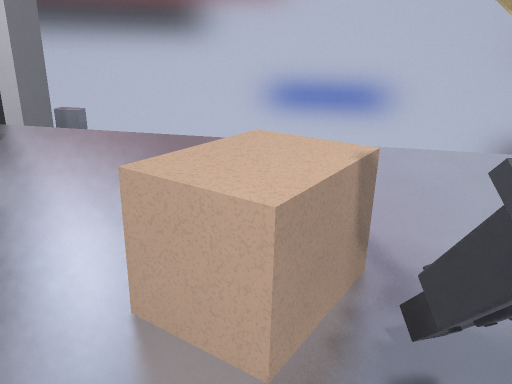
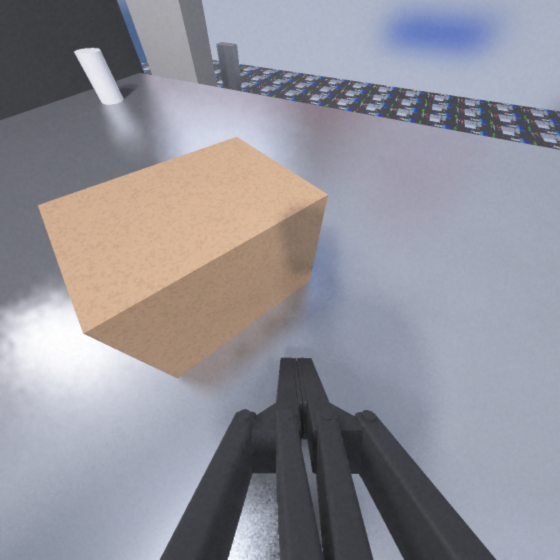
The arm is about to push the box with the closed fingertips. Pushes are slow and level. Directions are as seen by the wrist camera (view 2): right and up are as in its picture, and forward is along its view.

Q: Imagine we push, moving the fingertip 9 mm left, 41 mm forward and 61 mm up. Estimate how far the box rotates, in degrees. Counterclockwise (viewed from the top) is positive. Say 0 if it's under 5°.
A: 20
